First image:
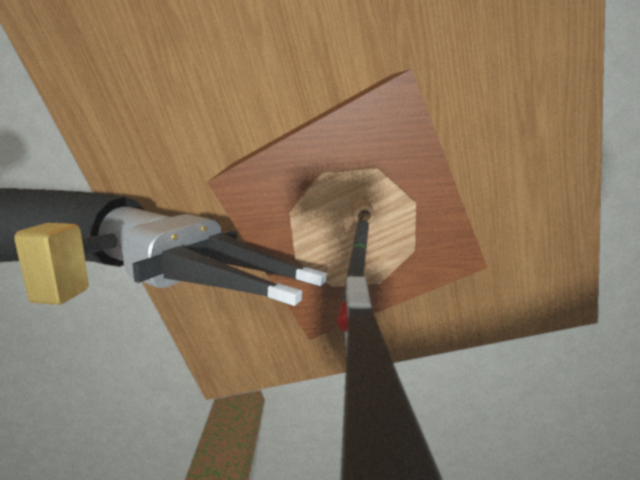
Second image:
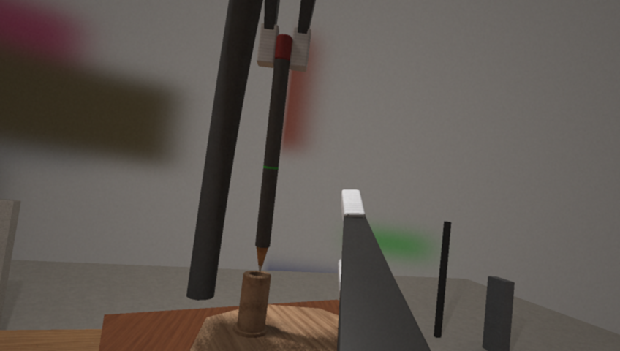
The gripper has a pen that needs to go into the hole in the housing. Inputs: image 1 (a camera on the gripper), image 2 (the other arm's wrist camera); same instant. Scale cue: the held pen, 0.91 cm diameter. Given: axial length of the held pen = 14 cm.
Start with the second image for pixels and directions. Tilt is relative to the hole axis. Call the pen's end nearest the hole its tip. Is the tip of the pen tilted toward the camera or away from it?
away
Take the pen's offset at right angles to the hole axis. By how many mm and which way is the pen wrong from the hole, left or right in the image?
1.2 mm right
